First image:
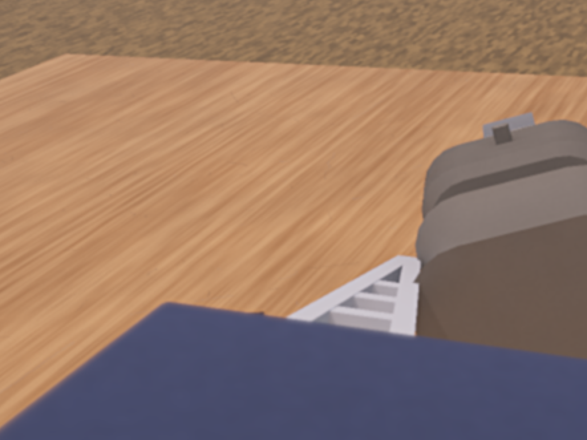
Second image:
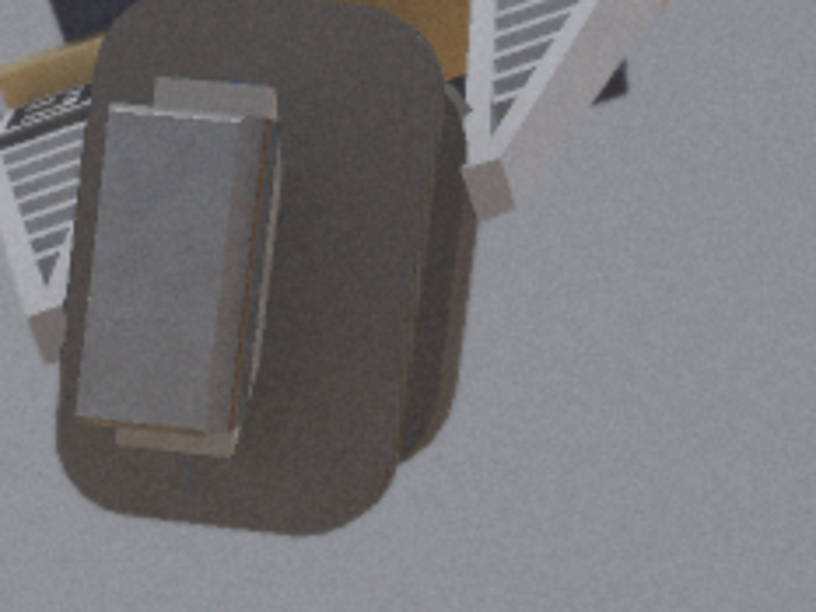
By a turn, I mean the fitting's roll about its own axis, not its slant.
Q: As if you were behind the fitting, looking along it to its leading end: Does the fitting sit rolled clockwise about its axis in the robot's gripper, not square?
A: No
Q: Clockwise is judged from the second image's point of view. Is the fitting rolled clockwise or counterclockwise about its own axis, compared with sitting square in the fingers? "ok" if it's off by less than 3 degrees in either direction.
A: Clockwise
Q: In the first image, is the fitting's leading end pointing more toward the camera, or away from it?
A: Away
